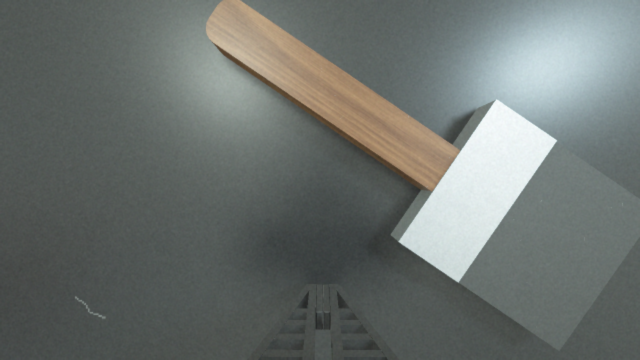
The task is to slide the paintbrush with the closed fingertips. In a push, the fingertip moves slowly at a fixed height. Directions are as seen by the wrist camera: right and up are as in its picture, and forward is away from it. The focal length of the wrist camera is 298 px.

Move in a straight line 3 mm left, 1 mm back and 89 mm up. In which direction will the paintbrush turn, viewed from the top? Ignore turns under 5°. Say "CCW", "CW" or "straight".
CW
